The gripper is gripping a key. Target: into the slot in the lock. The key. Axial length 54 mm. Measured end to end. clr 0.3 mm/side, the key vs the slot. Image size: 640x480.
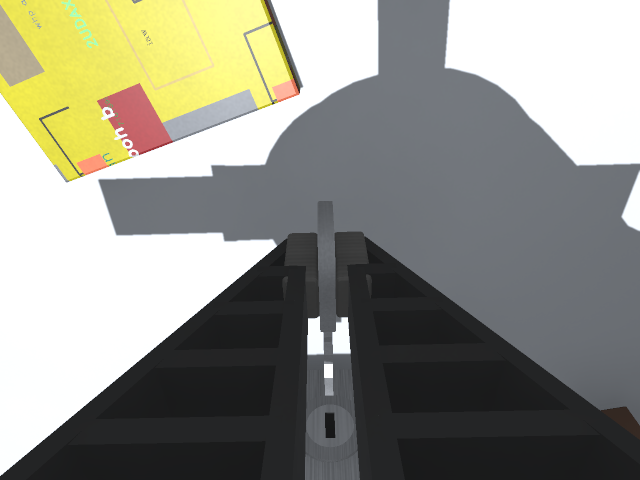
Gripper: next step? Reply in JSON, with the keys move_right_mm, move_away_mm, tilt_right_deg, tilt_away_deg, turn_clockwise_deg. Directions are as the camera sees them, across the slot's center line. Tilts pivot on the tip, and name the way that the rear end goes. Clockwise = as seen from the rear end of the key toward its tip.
{"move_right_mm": 0.0, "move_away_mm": 0.0, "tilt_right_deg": 0, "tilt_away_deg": 0, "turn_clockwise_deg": 0}
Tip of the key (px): (329, 391)
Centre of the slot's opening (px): (330, 424)
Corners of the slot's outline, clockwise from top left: (325, 412), (334, 412), (335, 438), (325, 438)
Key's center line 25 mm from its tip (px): (327, 322)
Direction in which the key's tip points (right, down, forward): [0.03, 0.85, 0.53]
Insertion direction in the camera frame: [0.03, 0.85, 0.53]
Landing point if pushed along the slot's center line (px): (330, 424)
